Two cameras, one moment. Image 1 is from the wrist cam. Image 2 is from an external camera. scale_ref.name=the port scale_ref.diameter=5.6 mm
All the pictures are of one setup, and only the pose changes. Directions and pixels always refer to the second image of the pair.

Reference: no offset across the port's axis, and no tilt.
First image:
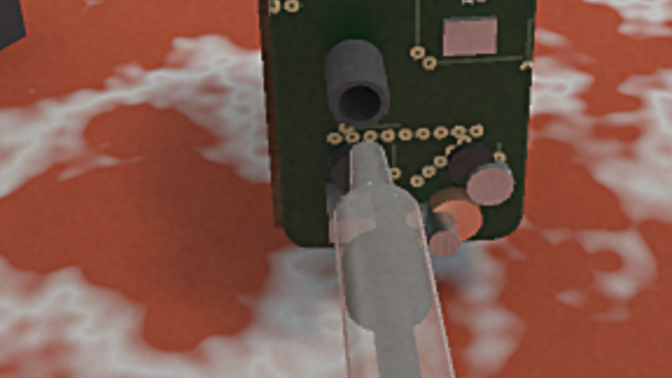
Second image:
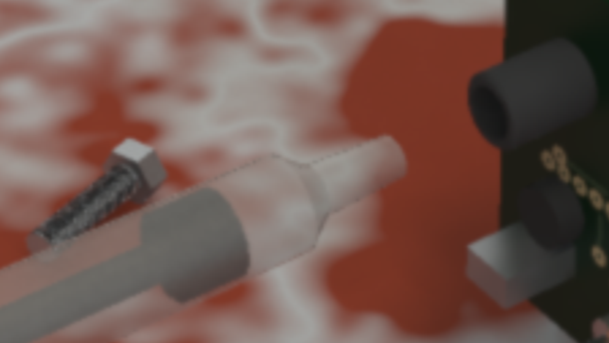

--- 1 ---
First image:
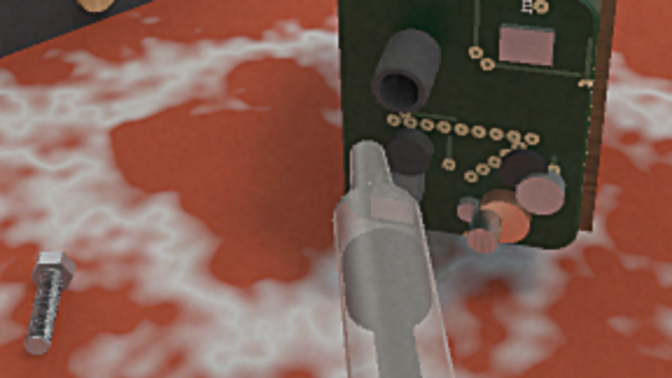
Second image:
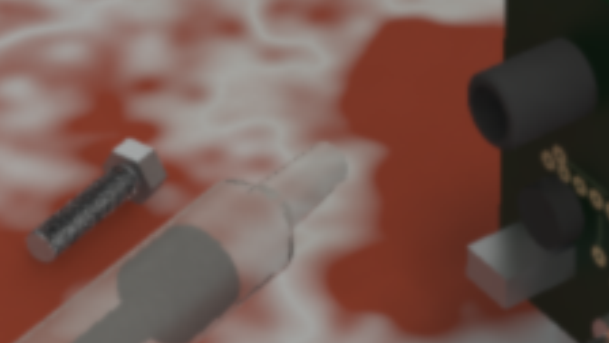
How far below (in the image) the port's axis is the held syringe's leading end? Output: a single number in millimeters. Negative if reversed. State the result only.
-1.9
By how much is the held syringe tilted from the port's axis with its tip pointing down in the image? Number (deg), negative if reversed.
-12
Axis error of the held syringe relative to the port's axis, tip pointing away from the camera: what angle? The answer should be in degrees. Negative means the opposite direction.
15
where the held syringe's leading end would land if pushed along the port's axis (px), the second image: (491, 90)

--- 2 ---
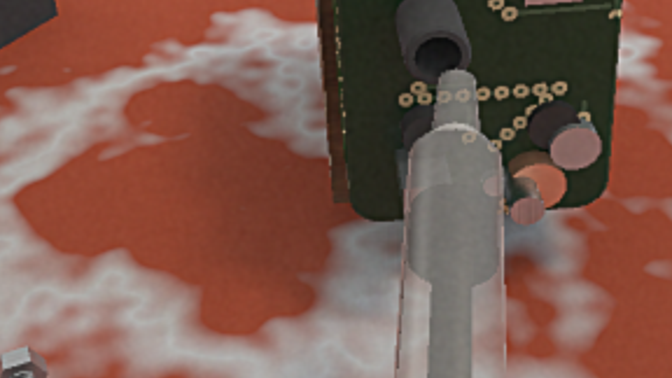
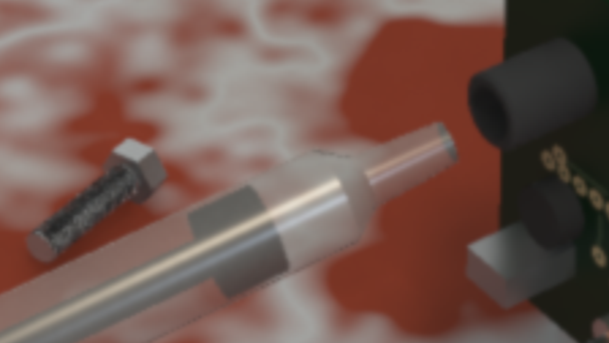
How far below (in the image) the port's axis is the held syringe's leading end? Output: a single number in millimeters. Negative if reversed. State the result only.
0.9
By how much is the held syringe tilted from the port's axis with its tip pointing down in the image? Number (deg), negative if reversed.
-1
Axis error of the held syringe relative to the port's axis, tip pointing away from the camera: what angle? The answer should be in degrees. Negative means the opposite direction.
-15
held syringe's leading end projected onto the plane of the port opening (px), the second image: (498, 119)

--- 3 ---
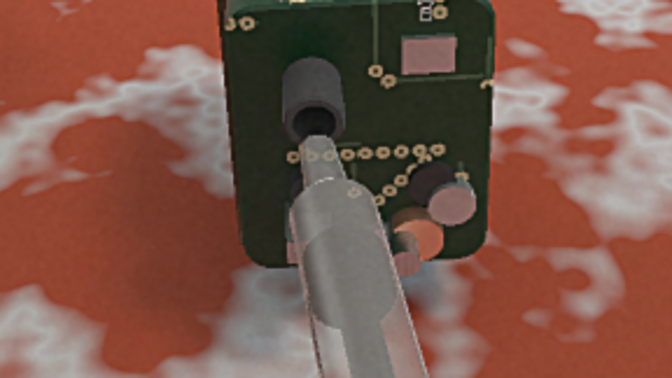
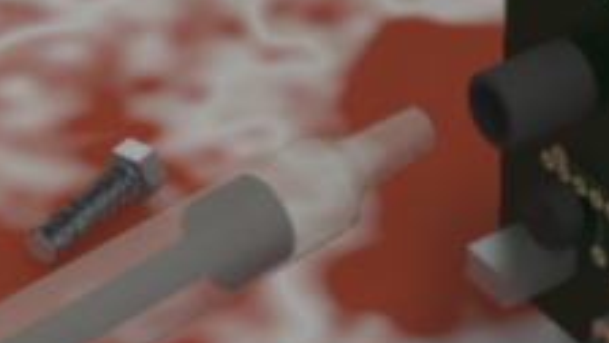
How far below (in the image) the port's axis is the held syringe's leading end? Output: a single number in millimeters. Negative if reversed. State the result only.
-1.4
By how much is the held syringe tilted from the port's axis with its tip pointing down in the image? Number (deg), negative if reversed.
-5
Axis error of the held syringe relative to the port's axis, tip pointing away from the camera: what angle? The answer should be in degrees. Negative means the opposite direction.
3
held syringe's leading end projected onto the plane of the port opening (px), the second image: (490, 96)

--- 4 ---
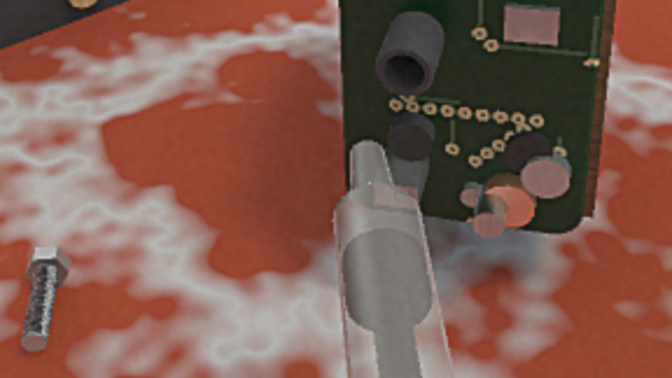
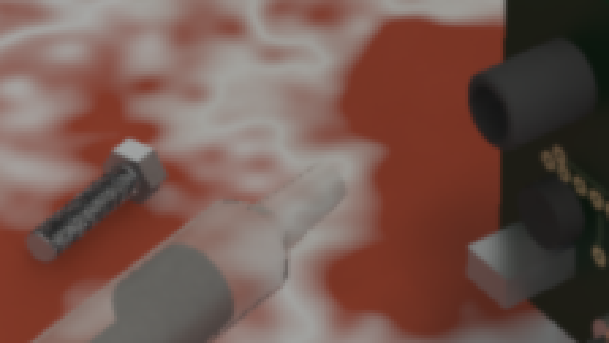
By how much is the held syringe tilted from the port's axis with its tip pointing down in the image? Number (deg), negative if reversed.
-11
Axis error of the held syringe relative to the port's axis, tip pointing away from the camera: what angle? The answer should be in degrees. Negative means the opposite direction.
13
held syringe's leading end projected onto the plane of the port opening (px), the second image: (482, 113)

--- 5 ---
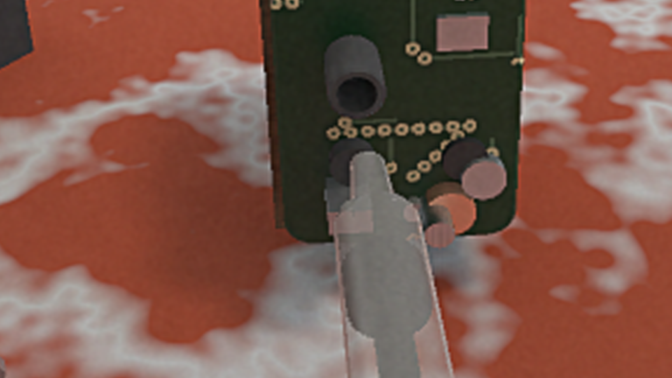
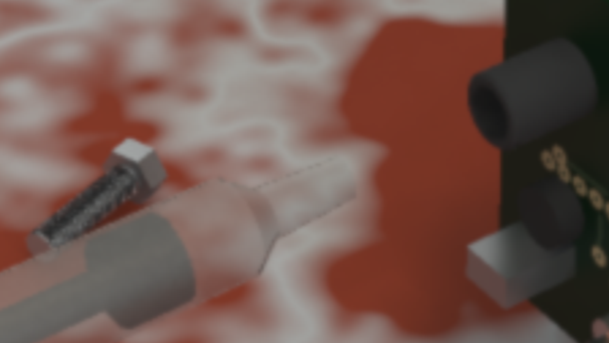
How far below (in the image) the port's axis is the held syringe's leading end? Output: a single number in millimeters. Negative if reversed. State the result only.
0.0
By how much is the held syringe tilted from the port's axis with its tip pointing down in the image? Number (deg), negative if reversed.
0
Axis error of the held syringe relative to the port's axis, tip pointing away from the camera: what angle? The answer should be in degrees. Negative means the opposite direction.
0
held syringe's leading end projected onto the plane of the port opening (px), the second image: (489, 113)
